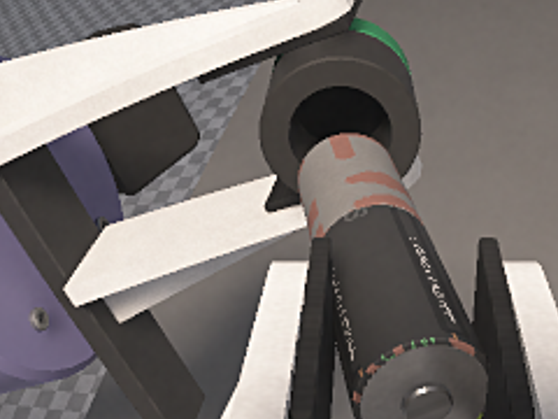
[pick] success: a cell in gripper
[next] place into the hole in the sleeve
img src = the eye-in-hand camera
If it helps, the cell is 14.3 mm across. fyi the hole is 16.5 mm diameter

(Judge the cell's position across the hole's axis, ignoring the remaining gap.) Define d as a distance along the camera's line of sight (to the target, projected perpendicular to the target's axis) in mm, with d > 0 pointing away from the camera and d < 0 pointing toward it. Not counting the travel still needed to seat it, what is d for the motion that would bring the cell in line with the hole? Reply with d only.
-2
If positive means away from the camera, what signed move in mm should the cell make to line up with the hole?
-2 mm
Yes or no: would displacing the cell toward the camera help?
Yes
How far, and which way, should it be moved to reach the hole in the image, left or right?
1 mm left
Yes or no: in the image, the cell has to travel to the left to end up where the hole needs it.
Yes
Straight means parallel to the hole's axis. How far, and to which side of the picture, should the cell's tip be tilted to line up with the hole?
9° to the right
